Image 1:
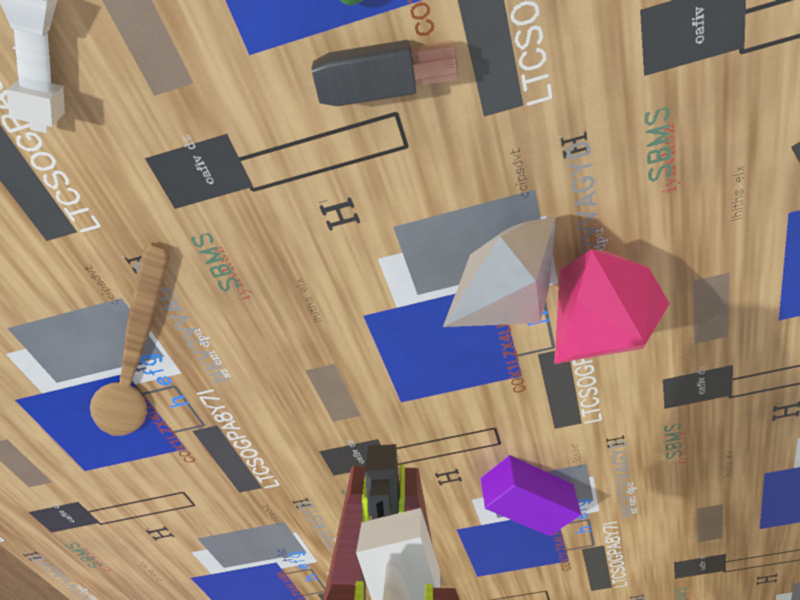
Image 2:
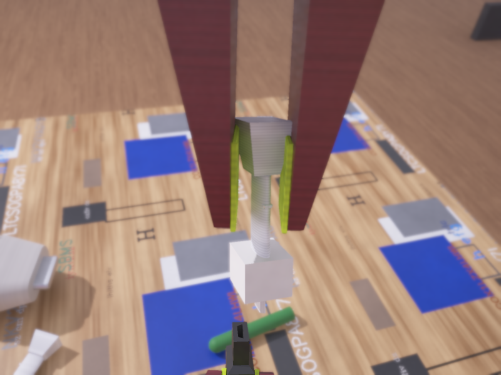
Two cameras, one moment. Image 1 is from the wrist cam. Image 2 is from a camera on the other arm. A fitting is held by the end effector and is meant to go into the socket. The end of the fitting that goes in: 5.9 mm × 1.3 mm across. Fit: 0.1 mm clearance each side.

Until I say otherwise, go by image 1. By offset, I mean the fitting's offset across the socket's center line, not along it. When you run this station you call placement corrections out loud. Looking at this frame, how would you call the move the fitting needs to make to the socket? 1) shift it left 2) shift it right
1
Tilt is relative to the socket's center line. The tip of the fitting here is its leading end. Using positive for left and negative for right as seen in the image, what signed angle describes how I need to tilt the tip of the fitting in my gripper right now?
2°
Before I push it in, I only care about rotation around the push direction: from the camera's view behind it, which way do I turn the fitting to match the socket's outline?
Clockwise
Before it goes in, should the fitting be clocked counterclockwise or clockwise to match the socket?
clockwise
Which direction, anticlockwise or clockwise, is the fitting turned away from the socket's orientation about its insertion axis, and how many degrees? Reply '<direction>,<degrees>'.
anticlockwise,12
